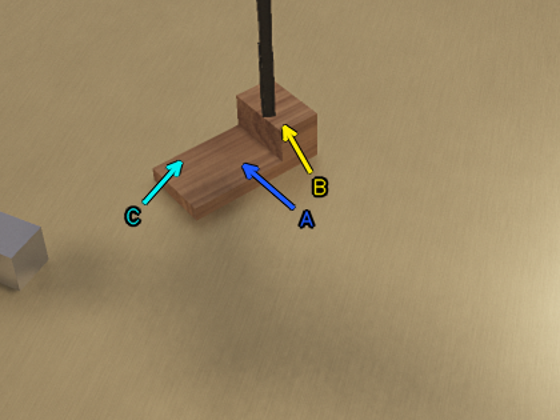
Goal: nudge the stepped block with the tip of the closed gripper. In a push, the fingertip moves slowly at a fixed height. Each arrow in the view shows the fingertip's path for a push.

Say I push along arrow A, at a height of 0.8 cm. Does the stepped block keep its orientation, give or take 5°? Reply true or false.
false
